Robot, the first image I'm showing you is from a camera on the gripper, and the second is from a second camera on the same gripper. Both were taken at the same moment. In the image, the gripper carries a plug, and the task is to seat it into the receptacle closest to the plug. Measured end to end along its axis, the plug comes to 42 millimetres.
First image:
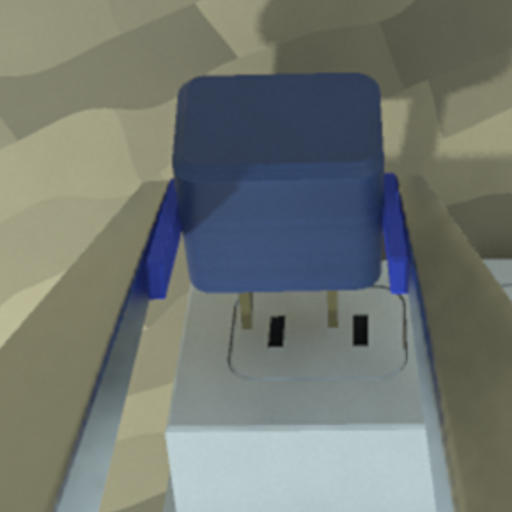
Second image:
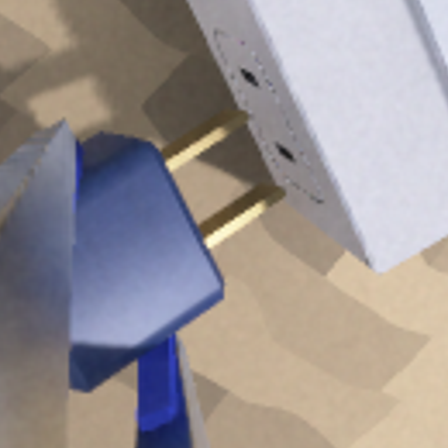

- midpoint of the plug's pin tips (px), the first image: (290, 312)
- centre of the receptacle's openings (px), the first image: (318, 330)
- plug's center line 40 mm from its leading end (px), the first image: (278, 128)
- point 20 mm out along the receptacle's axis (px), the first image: (313, 225)
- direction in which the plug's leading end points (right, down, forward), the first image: [0.01, 0.68, 0.73]
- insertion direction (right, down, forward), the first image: [0.03, 0.83, 0.55]
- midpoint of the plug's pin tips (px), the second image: (257, 151)
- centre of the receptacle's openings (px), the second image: (267, 115)
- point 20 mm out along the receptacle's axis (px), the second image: (146, 183)
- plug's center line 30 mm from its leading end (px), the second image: (89, 261)
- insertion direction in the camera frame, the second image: [0.87, -0.49, 0.10]
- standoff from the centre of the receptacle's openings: 0.35 cm
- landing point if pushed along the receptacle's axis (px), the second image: (278, 139)
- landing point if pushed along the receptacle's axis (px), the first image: (291, 330)
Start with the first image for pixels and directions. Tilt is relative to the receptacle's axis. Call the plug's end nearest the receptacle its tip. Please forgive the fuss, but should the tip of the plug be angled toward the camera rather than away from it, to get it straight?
Yes
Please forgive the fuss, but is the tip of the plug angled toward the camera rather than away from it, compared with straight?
No
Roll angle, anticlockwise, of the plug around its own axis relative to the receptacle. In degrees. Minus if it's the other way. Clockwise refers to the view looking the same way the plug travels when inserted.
2
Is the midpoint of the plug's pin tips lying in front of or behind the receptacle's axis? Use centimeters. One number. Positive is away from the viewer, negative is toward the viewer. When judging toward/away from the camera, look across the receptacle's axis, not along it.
0.05
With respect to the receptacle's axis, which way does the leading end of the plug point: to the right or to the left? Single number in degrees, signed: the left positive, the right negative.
0
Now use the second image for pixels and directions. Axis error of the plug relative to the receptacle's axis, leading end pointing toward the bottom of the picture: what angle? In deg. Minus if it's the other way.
-3
